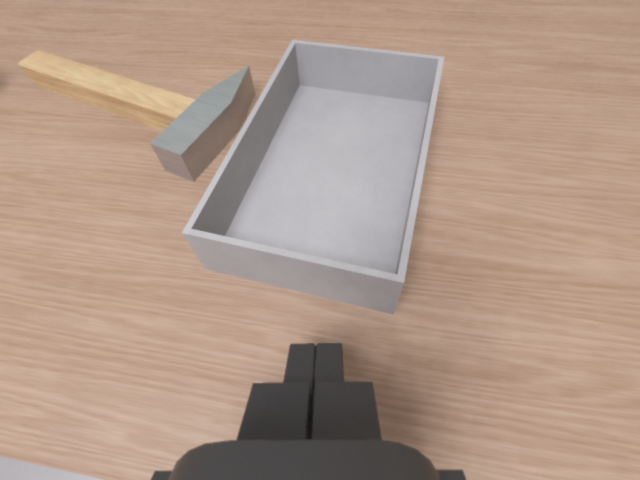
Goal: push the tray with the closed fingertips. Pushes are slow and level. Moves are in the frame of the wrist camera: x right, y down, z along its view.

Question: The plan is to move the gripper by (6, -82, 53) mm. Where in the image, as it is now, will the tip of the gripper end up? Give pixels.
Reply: (327, 196)

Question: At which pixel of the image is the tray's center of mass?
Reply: (334, 161)

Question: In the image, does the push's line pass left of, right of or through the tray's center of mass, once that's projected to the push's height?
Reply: Through it

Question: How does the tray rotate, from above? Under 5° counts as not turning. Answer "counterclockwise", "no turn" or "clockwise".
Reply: no turn

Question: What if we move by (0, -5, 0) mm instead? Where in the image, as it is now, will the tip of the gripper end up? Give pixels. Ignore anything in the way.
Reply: (316, 340)

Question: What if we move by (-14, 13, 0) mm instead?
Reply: (288, 377)

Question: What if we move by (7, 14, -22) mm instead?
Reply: (332, 397)
